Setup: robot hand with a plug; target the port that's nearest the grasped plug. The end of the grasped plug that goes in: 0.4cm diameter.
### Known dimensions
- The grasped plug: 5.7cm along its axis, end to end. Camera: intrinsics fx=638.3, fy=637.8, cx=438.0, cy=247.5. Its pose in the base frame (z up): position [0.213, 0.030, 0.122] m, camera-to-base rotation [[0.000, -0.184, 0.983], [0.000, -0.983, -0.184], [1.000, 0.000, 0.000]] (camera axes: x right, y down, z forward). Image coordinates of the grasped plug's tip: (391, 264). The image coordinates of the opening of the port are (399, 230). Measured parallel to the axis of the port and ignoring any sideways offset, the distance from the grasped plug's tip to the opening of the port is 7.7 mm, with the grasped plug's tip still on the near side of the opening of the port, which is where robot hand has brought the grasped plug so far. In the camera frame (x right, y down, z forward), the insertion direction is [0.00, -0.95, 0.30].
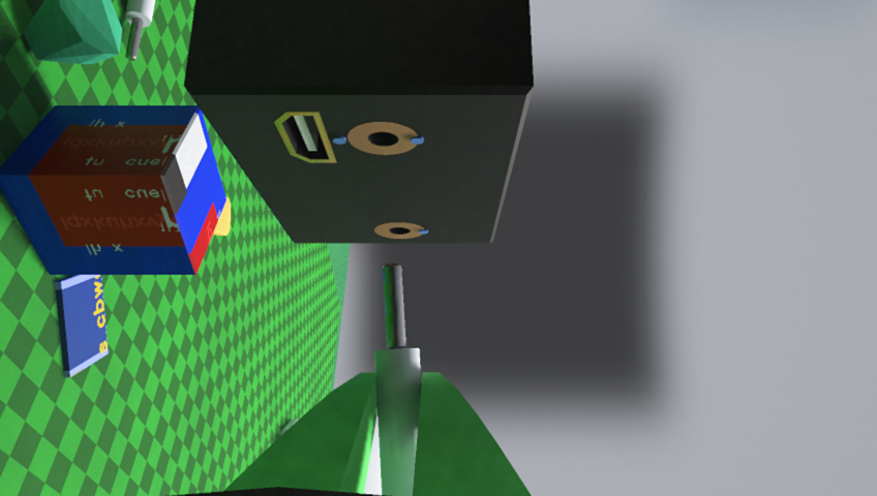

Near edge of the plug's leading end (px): (391, 263)
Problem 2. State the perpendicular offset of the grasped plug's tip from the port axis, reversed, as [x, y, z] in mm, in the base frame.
[0.2, -0.1, 1.5]
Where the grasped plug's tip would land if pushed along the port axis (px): (392, 230)
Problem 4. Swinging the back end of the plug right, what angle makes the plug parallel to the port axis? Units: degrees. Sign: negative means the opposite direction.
-4
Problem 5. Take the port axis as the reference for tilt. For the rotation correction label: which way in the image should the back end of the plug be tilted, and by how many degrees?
Left, 4°
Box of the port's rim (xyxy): [388, 227, 410, 234]
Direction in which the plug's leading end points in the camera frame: [-0.07, -0.98, 0.19]
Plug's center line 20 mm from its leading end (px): (397, 359)
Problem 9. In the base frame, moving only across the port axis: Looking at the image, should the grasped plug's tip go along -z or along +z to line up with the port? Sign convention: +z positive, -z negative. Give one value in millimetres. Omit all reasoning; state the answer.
1
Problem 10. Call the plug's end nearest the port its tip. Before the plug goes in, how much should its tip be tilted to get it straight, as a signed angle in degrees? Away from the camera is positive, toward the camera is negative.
+6°
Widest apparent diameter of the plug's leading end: 13 px
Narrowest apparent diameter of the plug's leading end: 2 px
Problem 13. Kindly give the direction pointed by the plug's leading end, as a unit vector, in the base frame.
[0.37, 0.93, -0.07]
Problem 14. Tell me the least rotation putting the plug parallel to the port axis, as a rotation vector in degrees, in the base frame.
[4, -2, -6]
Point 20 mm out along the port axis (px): (397, 321)
